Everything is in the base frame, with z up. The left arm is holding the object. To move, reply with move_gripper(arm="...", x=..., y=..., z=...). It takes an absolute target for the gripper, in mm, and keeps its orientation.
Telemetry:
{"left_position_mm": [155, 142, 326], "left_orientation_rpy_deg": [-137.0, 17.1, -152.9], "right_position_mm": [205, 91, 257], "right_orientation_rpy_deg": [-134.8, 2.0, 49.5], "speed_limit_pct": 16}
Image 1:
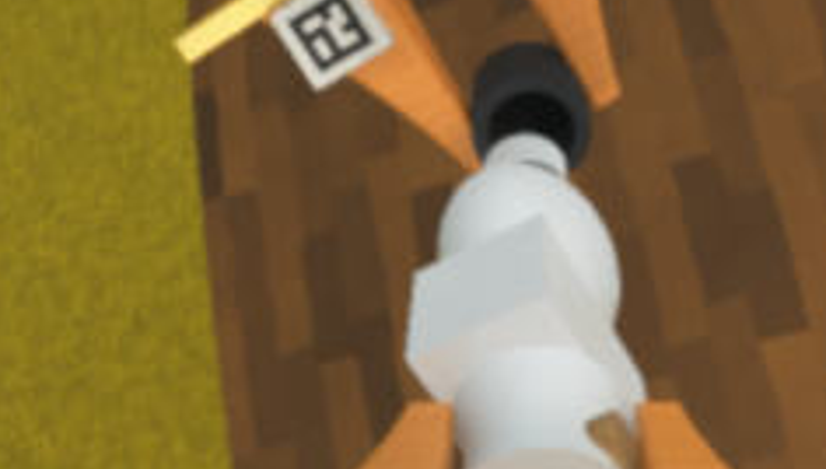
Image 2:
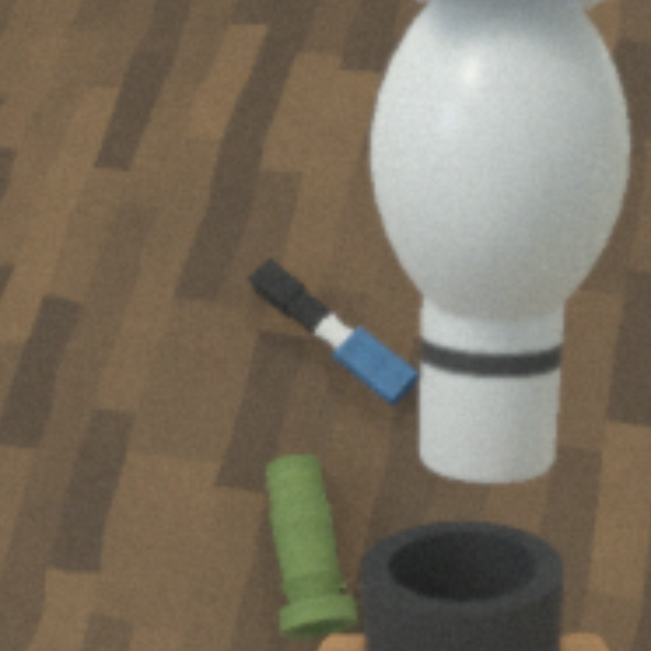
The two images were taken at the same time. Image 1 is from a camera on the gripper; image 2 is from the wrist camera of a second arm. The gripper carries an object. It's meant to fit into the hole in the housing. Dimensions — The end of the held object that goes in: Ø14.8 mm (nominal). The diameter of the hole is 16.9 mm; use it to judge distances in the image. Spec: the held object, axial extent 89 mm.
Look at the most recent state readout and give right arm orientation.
[-134.8, 2.0, 49.5]
